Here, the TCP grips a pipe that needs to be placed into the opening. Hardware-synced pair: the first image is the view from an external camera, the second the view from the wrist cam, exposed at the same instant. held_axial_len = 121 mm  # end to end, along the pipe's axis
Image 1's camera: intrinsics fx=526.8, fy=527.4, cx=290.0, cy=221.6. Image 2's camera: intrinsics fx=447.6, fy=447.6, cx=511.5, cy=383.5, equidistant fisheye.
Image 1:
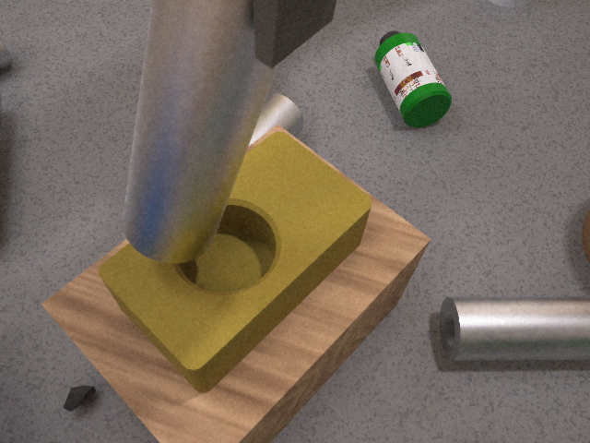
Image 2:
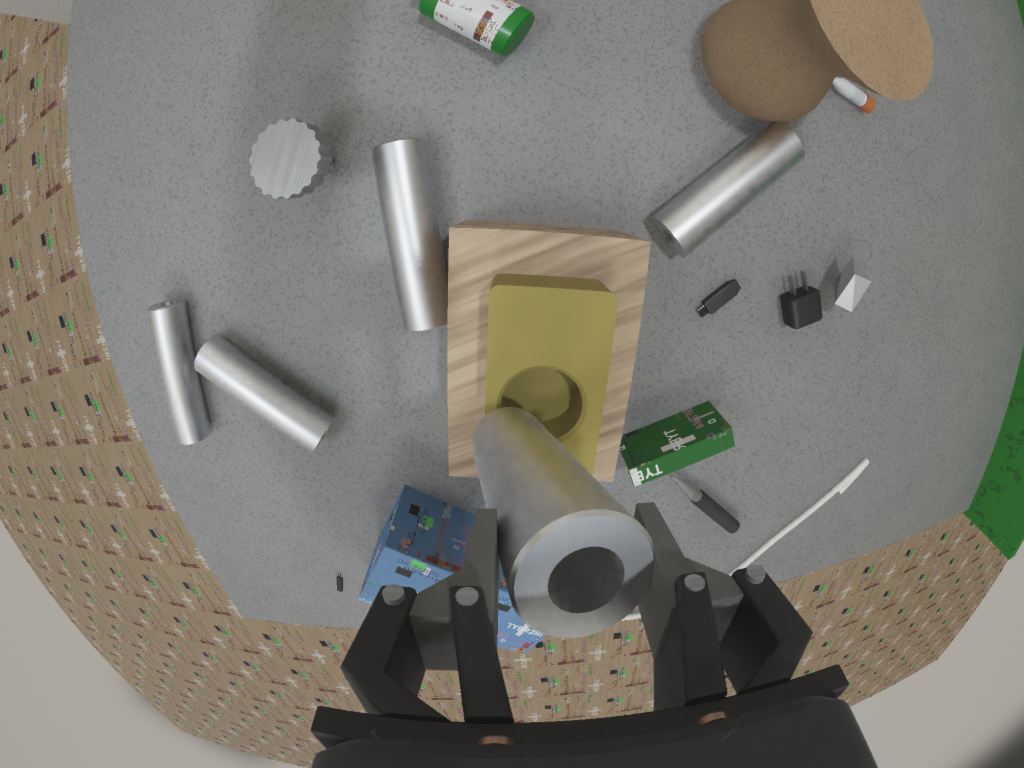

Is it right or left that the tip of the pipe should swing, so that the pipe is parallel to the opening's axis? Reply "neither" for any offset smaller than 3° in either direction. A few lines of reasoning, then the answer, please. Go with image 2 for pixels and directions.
Tip at (508, 443)
50 mm back along its center line: (528, 478)
If it were straight, that would be at (508, 510)
The difference has a component of 22.3 px right
At about 2.7 px/mm, that's 22.3 / 2.7 = 8.3 mm
Its tail end leans asin(8.3 / 50) = 10° that way, so its tip points left
Answer: Right
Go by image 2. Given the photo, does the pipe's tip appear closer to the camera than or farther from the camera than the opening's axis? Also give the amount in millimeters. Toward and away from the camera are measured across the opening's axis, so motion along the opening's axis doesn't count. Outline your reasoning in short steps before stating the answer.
Image 2: tip at (508, 443), opening at (542, 408)
Image 1: tip at (170, 224), opening at (225, 244)
Let g be the gap along the axis, d the offset away from image 2's camera, and s the offset to the right in image 2
s ≈ -17.1 mm
In image 2 it looks 14.0 mm out along the axis: 0.45 g + 0.89 d + 0.08 s = 14.0
In image 1 it looks 10.5 mm out along the axis: 0.49 g - 0.59 d - 0.64 s = 10.5
Solving: g = 12.4 mm, d = 11.0 mm
Answer: 11.0 mm farther
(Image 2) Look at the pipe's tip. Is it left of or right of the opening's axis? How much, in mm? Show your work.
Tip at (508, 443), opening at (542, 408)
Gap along the axis ≈ 12.2 mm
Pushed straight in, it lands at (508, 430)
Its miss has a component of 34.9 px left
Scale that way ≈ 2.04 px/mm
Offset = 34.9 / 2.04 = 17.1 mm
Answer: 17.1 mm left
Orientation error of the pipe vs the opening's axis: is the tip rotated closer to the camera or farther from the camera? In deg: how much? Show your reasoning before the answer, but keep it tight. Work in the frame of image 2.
Tip at (508, 443)
50 mm back along its center line: (528, 478)
If it were straight, that would be at (508, 510)
The difference has a component of 27.4 px closer to the camera
At about 2.12 px/mm, that's 27.4 / 2.12 = 12.9 mm
Its tail end leans asin(12.9 / 50) = 15° that way, so its tip points farther from the camera
Answer: 15° farther
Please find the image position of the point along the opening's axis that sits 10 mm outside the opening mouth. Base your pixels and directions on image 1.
(224, 231)
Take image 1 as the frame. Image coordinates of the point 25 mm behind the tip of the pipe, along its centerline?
(180, 182)
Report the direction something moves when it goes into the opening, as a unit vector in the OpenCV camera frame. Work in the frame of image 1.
[-0.03, 0.52, 0.85]
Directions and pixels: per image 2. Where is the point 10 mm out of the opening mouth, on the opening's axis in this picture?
(543, 417)
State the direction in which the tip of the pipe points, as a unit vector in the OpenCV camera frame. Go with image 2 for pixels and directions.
[-0.15, -0.13, 0.98]
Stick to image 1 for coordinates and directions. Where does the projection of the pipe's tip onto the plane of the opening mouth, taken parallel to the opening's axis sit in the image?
(175, 240)
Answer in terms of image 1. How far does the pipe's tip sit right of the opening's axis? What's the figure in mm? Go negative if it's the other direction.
-19.1
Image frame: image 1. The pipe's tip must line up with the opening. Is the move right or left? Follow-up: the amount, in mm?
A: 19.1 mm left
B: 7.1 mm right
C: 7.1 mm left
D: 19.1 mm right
D
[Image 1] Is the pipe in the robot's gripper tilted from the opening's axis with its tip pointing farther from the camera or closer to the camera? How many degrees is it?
1° closer
